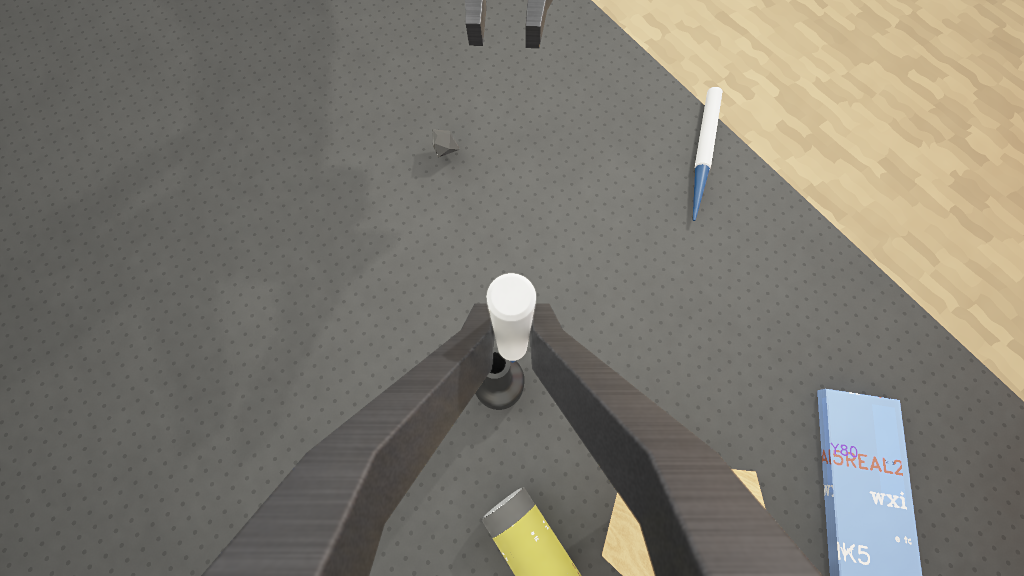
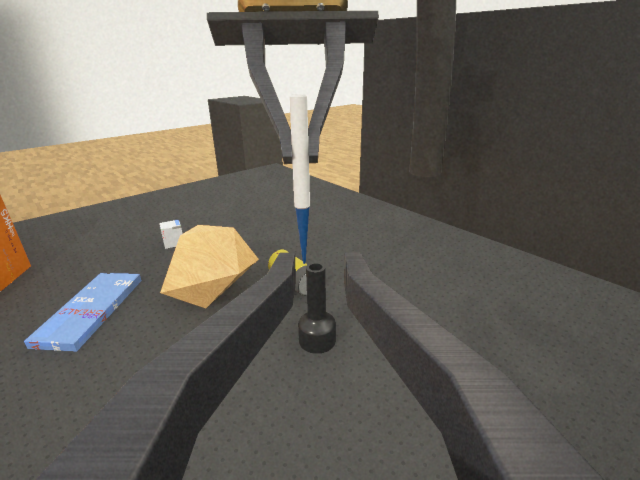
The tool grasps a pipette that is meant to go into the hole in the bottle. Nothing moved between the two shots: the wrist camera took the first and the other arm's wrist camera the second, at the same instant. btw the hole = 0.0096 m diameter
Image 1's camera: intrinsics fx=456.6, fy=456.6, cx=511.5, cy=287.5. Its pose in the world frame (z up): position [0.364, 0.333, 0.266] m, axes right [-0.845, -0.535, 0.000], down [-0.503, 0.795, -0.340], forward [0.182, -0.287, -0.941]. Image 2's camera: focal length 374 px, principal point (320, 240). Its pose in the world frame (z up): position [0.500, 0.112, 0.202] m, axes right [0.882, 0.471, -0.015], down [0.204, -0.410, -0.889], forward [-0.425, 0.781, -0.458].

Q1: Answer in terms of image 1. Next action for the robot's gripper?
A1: Tilt the pipette's top 3.9° up in the image, pivoting on its leading end. Shift the pipette 7.8 mm left. Then push it straight in.

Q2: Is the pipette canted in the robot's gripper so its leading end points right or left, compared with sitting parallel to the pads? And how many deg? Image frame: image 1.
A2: Right, 0.3°
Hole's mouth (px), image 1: (494, 362)
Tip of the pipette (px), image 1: (512, 360)
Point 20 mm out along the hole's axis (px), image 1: (493, 353)
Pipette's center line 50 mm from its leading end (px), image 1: (512, 341)
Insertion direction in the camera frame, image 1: [0.00, 0.34, 0.94]
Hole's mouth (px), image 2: (315, 267)
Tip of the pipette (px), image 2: (304, 263)
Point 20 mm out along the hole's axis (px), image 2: (315, 241)
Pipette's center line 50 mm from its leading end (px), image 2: (301, 192)
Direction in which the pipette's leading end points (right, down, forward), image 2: [0.02, 0.92, 0.40]
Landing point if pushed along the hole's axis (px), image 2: (304, 267)
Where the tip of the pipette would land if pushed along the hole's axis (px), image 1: (512, 362)

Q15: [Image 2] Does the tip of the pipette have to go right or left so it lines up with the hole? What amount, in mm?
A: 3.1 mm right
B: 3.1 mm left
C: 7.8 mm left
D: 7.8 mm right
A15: D
